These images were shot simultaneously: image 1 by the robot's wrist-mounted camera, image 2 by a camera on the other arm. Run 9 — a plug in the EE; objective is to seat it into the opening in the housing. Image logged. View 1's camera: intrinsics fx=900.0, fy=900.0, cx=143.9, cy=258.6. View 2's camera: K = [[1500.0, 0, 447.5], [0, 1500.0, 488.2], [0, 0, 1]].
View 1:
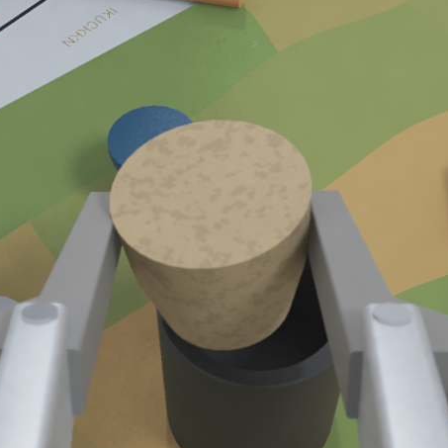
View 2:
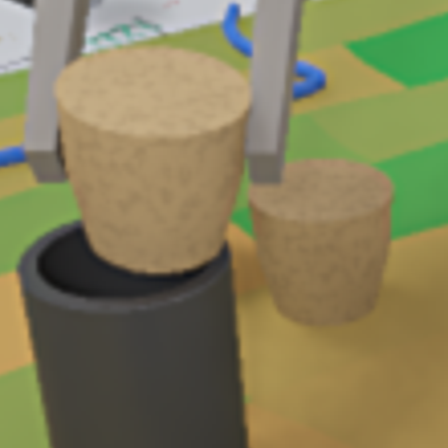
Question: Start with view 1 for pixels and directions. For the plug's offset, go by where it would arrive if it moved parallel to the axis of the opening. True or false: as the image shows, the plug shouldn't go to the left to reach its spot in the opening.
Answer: True
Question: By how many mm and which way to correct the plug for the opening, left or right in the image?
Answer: 5.7 mm right
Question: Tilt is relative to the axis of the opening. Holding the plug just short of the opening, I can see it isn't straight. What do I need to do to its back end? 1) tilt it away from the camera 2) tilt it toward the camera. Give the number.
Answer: 2
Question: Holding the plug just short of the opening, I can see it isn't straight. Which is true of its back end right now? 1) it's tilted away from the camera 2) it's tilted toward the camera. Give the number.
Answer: 1
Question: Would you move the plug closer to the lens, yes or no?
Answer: No
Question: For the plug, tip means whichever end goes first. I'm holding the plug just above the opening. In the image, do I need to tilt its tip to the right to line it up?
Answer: No
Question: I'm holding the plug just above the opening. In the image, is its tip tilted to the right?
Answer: Yes
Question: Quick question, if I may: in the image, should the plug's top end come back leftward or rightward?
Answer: It should come back 6° rightward.
